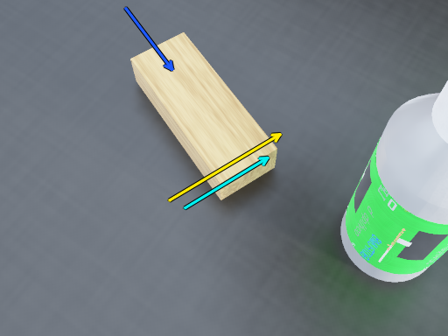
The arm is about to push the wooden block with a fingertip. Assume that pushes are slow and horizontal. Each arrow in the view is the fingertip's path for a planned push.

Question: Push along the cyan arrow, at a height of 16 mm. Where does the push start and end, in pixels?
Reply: From [185, 208] to [267, 157]

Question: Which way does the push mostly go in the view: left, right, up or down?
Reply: right

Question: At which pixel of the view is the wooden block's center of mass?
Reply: [201, 112]

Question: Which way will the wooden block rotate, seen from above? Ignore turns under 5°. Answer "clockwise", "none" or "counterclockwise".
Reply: counterclockwise
